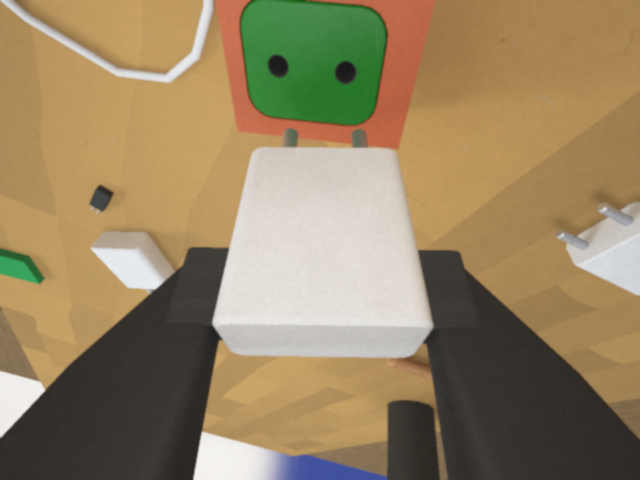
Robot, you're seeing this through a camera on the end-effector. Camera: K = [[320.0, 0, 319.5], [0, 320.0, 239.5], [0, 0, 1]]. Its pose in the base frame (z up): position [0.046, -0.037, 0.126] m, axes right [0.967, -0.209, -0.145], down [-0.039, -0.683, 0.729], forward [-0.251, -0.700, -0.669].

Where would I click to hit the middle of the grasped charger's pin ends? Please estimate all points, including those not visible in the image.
[324, 134]
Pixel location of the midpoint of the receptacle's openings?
[311, 69]
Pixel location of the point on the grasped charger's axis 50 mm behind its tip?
[322, 294]
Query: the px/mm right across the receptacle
3.7
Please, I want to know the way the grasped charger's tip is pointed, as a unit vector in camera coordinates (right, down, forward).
[0.02, -0.79, 0.61]
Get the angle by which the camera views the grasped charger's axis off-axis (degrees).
34°
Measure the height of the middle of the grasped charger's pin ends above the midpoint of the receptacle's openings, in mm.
11.8 mm
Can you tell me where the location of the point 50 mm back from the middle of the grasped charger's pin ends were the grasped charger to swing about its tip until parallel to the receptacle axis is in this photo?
[286, 279]
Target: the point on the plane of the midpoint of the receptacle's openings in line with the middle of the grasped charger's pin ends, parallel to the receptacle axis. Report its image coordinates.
[330, 114]
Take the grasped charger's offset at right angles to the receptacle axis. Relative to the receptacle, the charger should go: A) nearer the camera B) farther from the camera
A
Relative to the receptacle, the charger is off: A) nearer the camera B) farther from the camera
B
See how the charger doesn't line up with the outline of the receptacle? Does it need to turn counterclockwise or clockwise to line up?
clockwise
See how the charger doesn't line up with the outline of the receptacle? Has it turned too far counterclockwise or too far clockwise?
counterclockwise
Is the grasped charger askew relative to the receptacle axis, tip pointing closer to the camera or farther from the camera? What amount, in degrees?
closer, 2°
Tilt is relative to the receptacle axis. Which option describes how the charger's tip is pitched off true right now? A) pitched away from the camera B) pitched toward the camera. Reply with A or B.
B
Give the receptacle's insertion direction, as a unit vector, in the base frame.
[0.00, 0.00, -1.00]
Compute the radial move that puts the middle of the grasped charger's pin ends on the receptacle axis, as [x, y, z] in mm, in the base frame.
[-2.7, 13.4, 0.0]
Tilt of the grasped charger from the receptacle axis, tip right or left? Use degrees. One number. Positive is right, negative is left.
-9
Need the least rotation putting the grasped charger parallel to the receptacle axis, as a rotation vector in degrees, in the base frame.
[-6, -6, 0]
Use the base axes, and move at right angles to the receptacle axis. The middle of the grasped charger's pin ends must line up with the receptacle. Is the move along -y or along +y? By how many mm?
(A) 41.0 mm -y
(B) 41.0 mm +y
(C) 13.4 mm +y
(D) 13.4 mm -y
C
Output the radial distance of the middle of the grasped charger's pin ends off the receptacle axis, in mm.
13.7 mm
